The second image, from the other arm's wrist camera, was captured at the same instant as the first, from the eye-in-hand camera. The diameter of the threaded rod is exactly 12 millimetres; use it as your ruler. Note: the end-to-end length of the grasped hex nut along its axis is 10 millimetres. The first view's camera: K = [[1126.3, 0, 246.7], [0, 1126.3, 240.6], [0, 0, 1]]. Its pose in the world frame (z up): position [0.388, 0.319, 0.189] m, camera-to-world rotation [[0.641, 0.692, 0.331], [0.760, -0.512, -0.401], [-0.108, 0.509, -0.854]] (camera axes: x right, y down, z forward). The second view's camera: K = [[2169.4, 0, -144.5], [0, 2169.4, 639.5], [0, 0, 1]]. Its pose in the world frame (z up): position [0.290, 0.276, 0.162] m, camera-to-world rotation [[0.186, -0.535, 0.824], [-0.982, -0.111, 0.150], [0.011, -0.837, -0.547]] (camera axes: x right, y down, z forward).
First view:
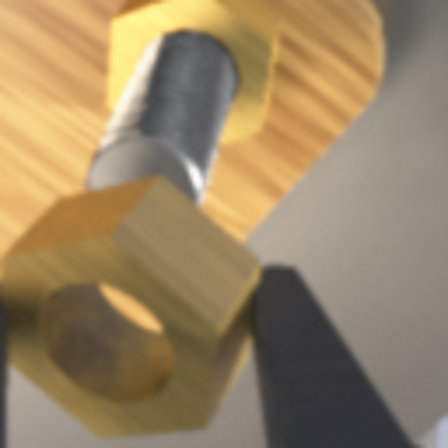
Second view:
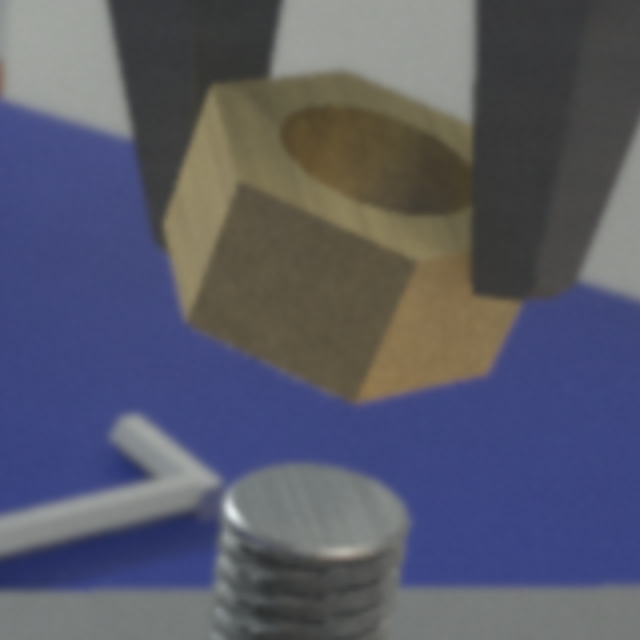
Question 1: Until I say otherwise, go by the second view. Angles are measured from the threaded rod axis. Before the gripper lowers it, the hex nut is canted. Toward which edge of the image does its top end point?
Right
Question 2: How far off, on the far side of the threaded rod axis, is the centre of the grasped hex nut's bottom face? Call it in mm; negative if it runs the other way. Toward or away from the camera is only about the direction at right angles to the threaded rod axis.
3.5
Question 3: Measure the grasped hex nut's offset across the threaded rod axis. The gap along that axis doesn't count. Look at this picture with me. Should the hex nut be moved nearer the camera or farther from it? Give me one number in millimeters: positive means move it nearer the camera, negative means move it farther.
+3.5 mm
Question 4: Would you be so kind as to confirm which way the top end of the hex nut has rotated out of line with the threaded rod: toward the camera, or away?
Toward
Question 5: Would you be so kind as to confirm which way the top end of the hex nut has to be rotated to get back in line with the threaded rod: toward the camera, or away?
Away
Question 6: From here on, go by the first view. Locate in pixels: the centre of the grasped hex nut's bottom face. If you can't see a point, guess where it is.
[155, 277]
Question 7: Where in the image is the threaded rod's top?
[143, 191]
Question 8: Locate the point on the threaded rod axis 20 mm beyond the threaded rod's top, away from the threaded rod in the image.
[97, 304]
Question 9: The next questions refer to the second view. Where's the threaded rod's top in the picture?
[316, 505]
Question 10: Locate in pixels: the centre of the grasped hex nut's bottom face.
[320, 301]
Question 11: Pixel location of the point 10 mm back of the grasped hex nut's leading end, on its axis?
[378, 162]
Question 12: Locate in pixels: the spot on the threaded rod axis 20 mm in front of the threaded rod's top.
[359, 209]
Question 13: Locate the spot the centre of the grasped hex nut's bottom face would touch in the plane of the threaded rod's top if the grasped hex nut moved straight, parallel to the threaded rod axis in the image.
[296, 476]
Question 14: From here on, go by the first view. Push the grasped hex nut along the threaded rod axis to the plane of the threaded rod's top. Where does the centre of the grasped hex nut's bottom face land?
[177, 209]
